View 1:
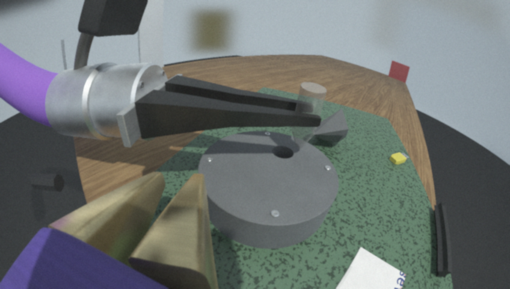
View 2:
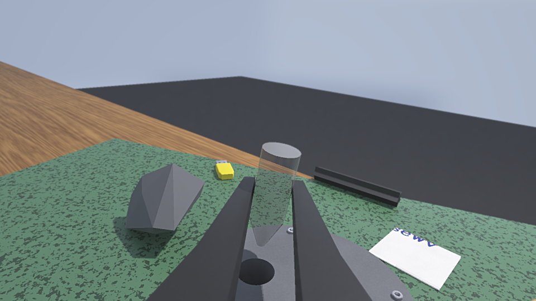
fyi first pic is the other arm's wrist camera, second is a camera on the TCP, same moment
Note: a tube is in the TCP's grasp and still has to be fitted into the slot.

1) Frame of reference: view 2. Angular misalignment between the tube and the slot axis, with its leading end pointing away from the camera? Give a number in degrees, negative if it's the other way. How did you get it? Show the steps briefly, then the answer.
Leading end at (260, 243)
50 mm back along its center line: (279, 159)
If it were straight, that would be at (265, 157)
The difference has a component of 0.5 px towards the camera
At about 0.76 px/mm, that's 0.5 / 0.76 = 0.7 mm
Its top leans asin(0.7 / 50) = 1° that way, so its leading end points away from the camera
Final answer: +1

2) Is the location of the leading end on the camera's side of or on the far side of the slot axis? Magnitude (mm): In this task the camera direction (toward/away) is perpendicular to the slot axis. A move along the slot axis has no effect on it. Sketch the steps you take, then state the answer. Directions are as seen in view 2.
View 2: leading end at (260, 243), slot at (255, 270)
View 1: leading end at (298, 146), slot at (282, 151)
Let g be the gap along the axis, d the offset away from view 2's camera, and s the offset to the right in view 2
s ≈ 1.9 mm
In view 2 it looks 13.7 mm out along the axis: 0.75 g + 0.66 d = 13.7
In view 1 it looks 12.5 mm across the axis (right is positive): 0.97 d + 0.22 s = 12.5
Solving: g = 7.3 mm, d = 12.5 mm
Final answer: 12.5 mm to the far side
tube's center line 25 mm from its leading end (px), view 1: (305, 122)
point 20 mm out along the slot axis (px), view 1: (286, 131)
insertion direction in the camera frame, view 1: [-0.08, 0.84, 0.54]
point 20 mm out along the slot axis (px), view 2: (257, 237)
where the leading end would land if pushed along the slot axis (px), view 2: (260, 255)
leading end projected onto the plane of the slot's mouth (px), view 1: (296, 154)

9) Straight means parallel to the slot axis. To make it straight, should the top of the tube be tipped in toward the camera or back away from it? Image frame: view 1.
It should be tipped 8 degrees back away from the camera.
